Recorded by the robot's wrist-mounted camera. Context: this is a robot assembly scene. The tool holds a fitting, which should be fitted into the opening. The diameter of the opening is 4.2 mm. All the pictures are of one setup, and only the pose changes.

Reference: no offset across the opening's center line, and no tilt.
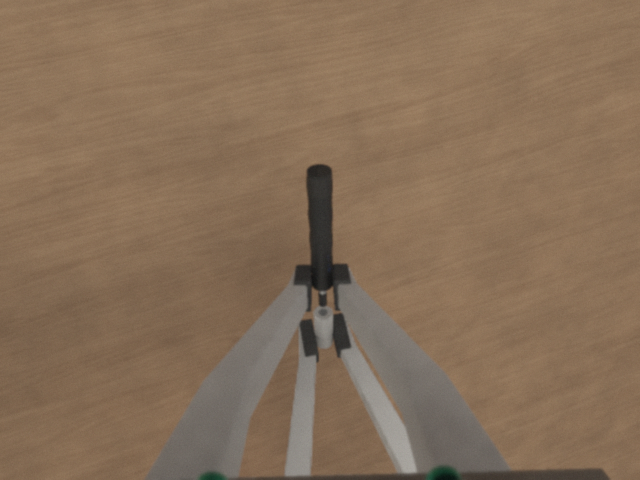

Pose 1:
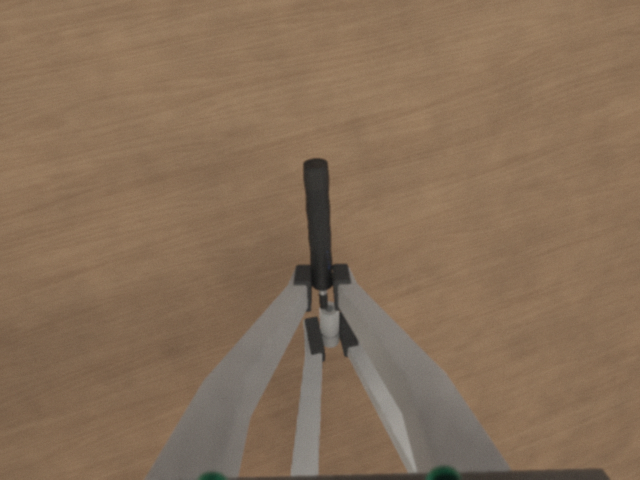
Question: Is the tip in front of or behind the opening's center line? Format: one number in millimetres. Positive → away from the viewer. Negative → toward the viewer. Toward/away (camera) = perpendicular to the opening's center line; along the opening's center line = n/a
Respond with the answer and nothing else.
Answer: 0

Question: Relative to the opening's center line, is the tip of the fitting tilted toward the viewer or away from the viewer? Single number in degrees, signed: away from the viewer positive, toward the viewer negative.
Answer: -3

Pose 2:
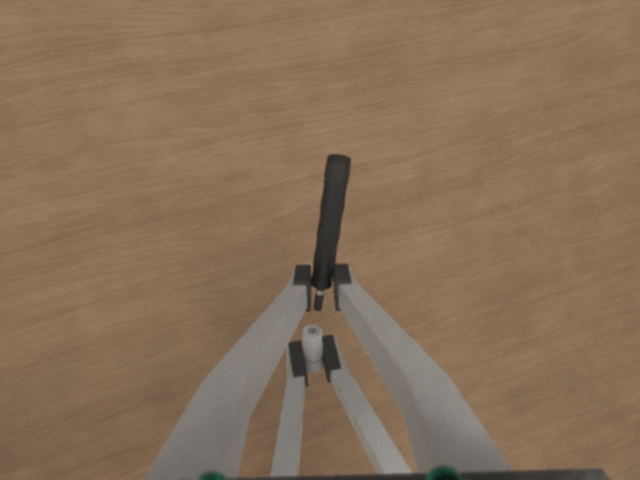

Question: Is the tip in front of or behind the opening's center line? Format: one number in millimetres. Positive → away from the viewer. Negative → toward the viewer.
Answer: 1

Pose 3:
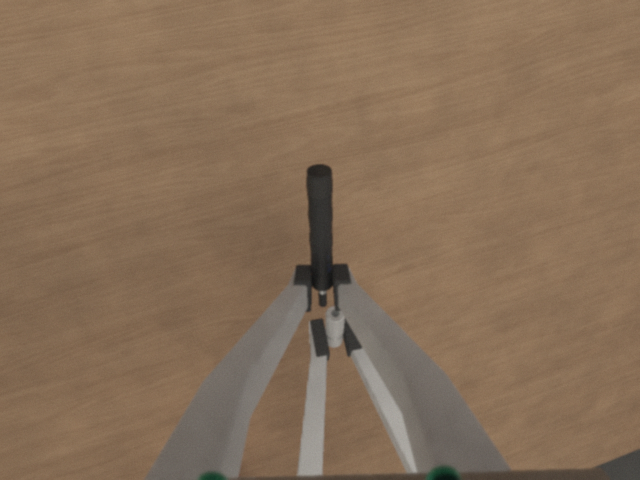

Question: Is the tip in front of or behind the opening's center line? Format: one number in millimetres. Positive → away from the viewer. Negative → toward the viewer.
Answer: 0

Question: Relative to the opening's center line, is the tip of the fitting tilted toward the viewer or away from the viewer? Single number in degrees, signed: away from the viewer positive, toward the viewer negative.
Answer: -4

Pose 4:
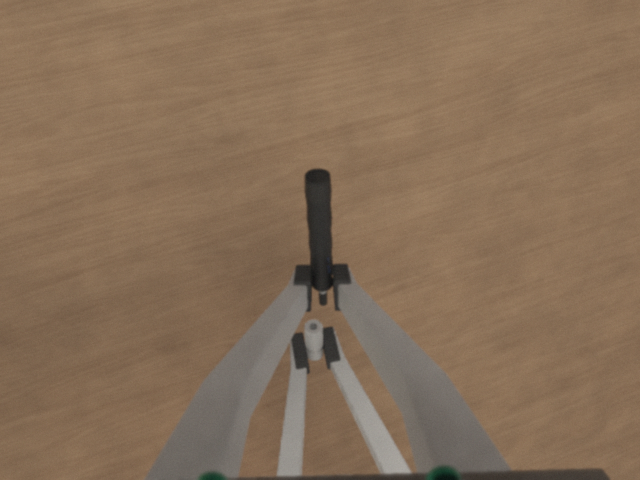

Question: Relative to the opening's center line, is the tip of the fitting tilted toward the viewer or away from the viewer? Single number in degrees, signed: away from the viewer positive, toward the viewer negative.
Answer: 3

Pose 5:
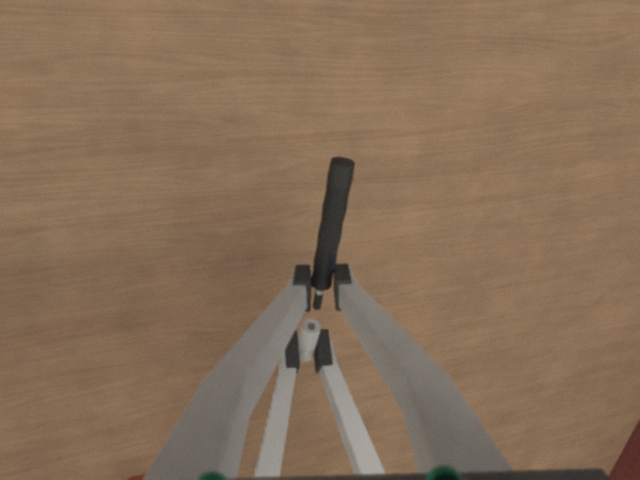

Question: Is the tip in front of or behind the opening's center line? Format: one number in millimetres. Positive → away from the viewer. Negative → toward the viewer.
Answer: 1

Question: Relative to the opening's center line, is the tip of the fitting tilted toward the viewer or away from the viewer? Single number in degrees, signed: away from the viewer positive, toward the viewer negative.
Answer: -7

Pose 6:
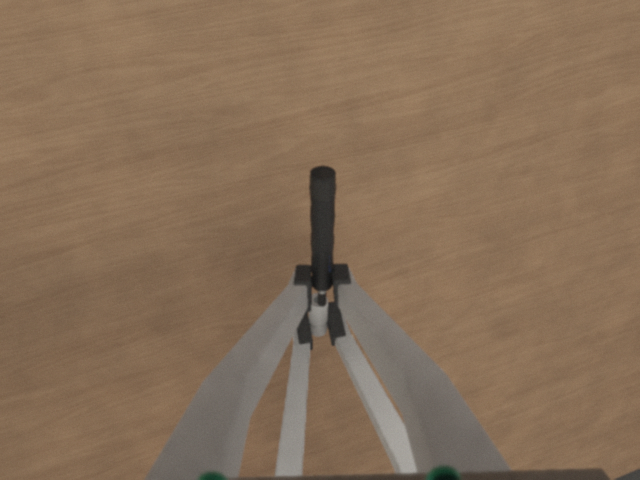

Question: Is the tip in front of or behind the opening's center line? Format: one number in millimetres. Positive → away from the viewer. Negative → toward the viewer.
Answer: -2

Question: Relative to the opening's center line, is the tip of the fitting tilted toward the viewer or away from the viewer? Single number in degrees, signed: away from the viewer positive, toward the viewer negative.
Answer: 0

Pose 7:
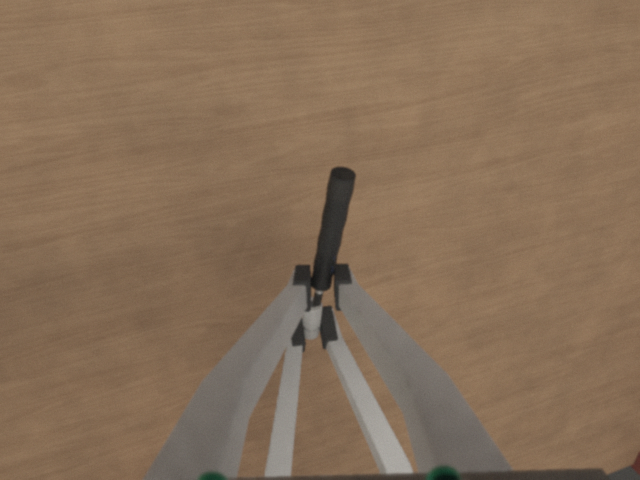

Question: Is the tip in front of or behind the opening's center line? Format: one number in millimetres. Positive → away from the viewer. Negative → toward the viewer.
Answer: -4
